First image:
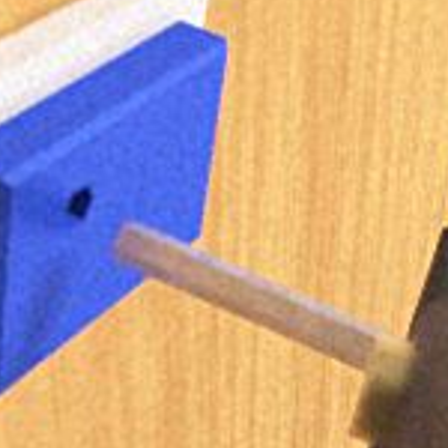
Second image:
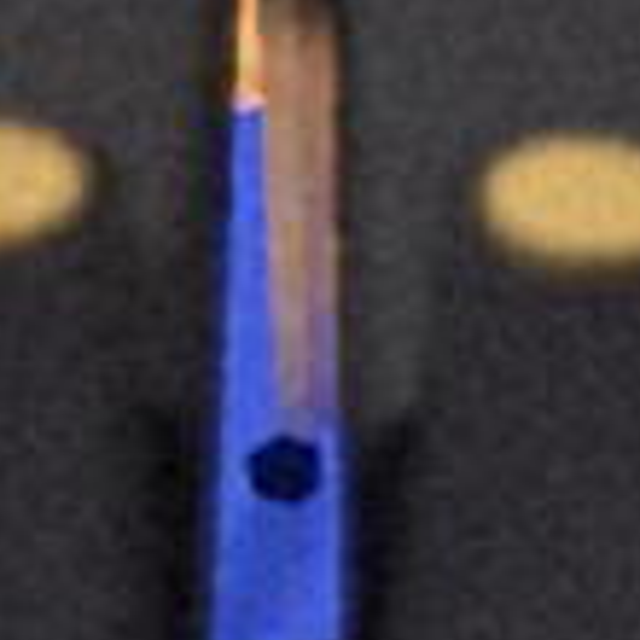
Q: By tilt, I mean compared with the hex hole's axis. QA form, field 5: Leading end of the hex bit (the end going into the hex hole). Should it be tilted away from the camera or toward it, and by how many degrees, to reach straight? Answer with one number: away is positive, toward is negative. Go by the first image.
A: -2°
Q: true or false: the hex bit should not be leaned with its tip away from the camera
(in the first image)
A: true
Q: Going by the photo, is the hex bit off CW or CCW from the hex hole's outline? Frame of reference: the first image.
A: It's off 13° CW.
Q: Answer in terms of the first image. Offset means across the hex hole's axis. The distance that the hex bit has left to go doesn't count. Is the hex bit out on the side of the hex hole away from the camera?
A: Yes
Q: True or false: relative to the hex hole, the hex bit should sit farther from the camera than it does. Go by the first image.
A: False
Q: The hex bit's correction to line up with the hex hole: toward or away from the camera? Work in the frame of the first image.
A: Toward
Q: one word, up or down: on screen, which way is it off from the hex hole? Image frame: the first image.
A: down
